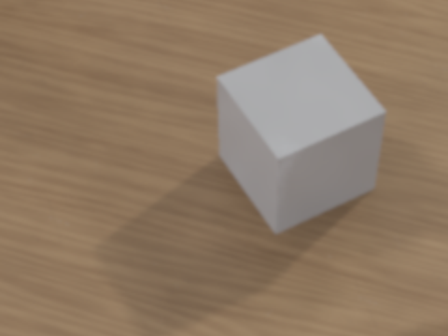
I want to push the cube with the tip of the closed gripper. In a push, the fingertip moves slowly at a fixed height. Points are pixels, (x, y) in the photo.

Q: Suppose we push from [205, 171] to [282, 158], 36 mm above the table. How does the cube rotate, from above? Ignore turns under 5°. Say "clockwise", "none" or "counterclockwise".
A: counterclockwise
